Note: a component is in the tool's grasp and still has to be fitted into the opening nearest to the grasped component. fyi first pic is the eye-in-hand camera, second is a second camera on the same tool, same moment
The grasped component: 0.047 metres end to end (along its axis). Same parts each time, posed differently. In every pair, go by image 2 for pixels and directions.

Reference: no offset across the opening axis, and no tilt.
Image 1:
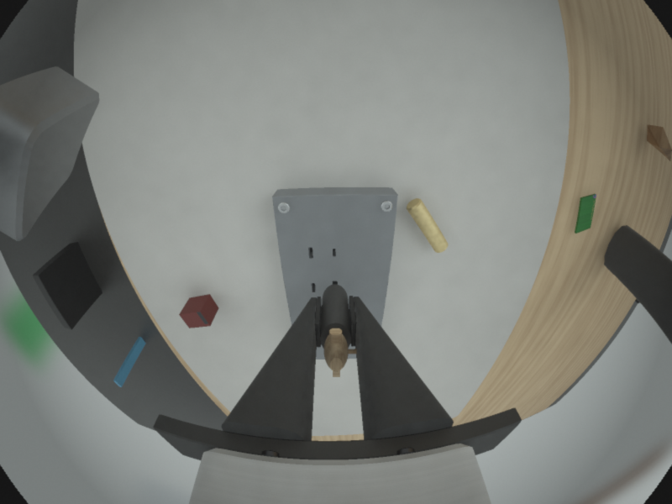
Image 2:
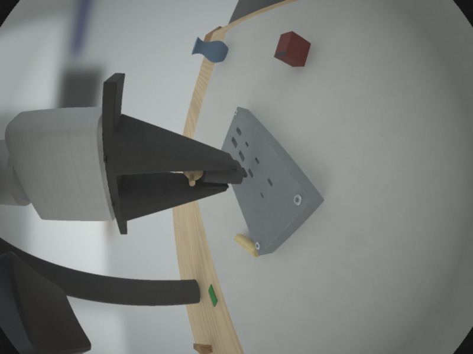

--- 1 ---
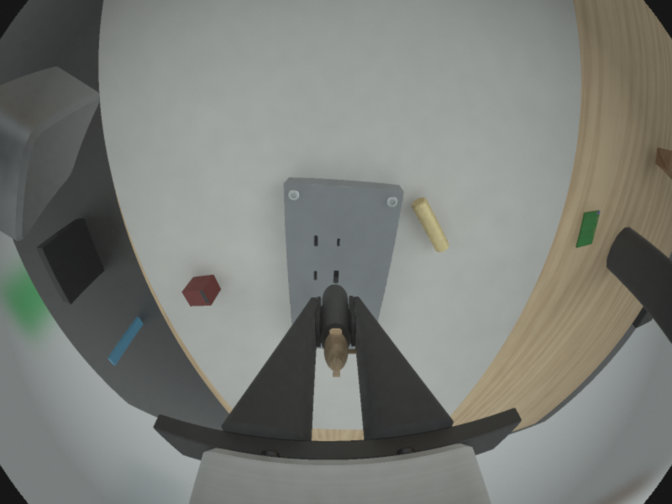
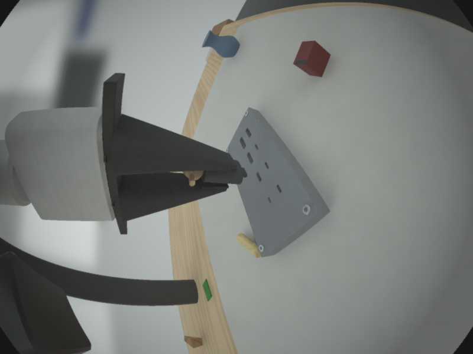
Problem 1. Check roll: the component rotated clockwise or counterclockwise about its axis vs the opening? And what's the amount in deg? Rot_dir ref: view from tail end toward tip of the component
3.8 degrees counterclockwise
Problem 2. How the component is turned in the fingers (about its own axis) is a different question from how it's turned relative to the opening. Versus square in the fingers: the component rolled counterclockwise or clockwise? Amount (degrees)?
0.0 degrees
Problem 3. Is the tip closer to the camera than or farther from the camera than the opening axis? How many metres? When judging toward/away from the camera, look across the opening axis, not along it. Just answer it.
0.0018 m farther
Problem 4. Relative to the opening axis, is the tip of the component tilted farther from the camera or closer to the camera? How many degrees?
1.7 degrees closer
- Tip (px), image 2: (245, 172)
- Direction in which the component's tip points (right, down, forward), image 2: [0.89, 0.08, 0.44]
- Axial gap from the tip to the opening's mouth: 0.0119 m
